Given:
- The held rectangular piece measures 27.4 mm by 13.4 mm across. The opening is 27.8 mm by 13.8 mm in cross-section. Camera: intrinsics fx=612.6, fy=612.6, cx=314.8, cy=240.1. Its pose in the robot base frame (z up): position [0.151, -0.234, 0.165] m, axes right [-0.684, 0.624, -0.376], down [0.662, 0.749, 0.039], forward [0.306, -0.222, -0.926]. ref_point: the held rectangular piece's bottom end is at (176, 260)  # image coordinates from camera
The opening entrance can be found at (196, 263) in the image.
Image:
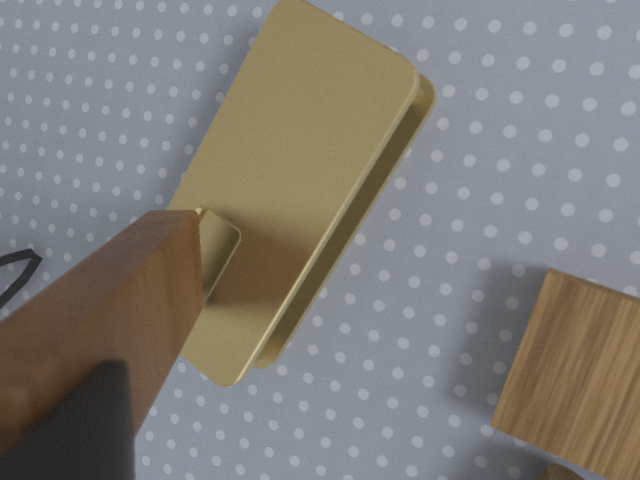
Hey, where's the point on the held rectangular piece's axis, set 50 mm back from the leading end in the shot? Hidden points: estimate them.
(112, 339)

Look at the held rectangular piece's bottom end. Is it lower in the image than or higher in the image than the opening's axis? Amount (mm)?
higher, 1 mm

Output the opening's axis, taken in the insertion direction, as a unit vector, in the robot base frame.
[0.00, 0.00, -1.00]

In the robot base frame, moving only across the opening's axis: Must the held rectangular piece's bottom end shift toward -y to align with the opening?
no

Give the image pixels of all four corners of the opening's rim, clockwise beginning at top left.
(201, 205), (240, 234), (191, 320), (155, 290)

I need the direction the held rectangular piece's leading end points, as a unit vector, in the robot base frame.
[0.12, -0.40, -0.91]

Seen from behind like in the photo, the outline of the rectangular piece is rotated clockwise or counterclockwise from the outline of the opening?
counterclockwise

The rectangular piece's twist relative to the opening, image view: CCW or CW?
CCW

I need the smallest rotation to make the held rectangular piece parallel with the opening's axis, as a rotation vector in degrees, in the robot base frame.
[23, 7, 0]

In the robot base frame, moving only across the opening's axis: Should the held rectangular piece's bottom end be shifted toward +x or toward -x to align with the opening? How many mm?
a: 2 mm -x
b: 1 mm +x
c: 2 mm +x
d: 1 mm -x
d

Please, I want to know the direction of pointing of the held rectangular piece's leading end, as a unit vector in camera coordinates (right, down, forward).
[0.01, -0.25, 0.97]

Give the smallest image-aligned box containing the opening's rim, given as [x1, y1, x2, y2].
[155, 205, 240, 320]

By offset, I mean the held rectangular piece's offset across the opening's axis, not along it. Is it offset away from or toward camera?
Away

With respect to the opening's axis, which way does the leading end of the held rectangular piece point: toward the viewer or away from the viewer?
away

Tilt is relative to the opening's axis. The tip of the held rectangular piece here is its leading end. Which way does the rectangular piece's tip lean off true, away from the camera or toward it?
Away

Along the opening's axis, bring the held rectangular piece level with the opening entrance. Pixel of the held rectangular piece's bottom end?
(190, 259)

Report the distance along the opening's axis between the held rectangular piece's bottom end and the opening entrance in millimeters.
7 mm
